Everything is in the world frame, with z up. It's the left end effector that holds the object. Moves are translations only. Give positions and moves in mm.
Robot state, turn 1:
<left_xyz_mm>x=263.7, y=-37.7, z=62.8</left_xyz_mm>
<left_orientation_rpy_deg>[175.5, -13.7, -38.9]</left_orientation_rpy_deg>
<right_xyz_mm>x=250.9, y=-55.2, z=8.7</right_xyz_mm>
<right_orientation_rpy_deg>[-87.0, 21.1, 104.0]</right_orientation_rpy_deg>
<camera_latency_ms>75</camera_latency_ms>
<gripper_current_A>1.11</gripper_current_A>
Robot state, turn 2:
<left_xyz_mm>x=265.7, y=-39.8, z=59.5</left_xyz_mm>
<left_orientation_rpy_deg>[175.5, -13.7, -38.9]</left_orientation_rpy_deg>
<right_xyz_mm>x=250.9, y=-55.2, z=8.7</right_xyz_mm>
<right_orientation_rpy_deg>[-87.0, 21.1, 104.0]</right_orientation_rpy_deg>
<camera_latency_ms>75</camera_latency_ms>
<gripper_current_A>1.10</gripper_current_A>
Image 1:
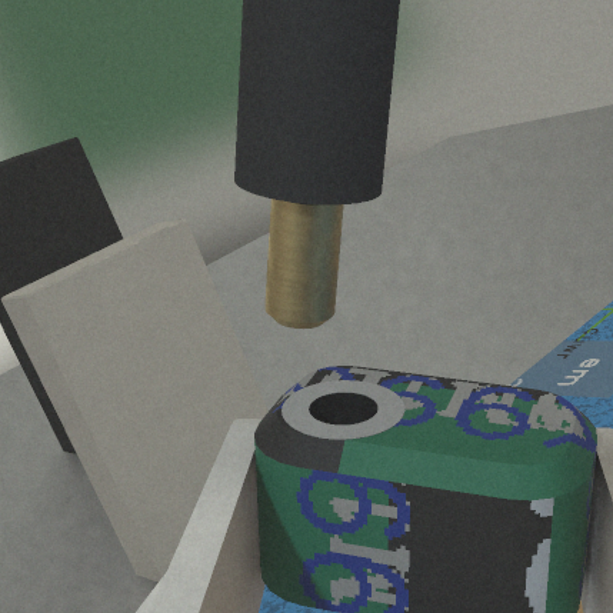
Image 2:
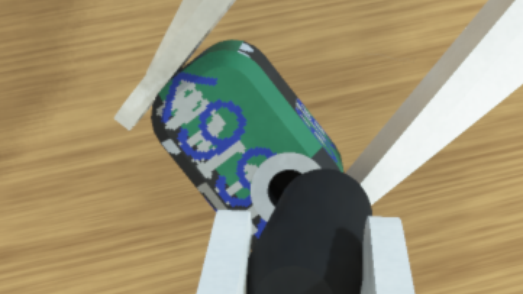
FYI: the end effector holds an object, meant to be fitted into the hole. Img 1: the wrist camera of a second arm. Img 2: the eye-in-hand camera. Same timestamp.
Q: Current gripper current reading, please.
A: 1.10 A
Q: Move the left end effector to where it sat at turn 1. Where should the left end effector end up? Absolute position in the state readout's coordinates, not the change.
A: x=263.7, y=-37.7, z=62.8
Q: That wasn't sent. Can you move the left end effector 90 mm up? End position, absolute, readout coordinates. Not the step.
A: x=265.7, y=-39.8, z=149.5
